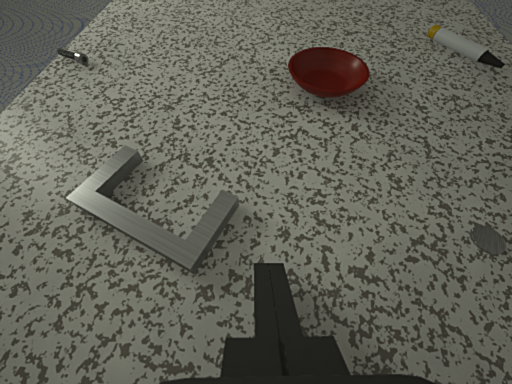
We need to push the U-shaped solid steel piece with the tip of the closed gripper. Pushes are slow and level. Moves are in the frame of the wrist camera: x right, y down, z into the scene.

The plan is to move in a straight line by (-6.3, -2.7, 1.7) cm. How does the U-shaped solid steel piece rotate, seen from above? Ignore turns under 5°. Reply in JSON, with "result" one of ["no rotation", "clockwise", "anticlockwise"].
{"result": "no rotation"}

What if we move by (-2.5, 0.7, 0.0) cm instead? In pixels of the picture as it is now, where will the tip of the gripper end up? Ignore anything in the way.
(228, 285)
